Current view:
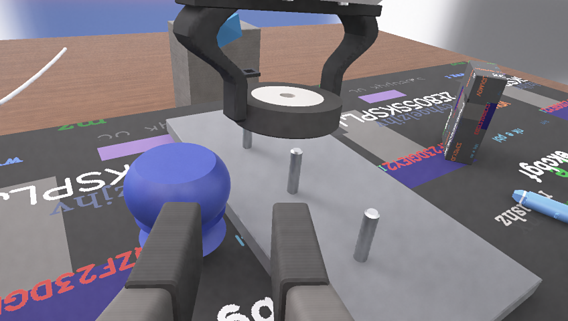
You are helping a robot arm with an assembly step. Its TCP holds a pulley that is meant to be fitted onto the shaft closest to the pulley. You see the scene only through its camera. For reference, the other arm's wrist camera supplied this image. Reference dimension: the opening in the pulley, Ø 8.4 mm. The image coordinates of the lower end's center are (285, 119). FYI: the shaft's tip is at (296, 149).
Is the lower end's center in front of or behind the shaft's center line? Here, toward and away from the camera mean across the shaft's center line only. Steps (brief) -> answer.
Lower end at (285, 119), shaft at (296, 149)
Gap along the axis ≈ 22.4 mm
Pushed straight on, it lands at (282, 154)
Its miss has a component of 6.2 px toward the viewer
Scale that way ≈ 0.87 px/mm
Offset = 6.2 / 0.87 = 7.1 mm
Answer: in front

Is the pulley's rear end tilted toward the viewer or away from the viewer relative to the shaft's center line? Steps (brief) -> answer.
If it were straight, the pulley would be seen about 65° from end-on
It's seen about 71° from end-on
Its rear end leans 71 - 65 = 6° away from the viewer, so its lower end points toward the viewer
Answer: away

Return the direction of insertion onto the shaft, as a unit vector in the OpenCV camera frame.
[-0.08, 0.85, 0.53]
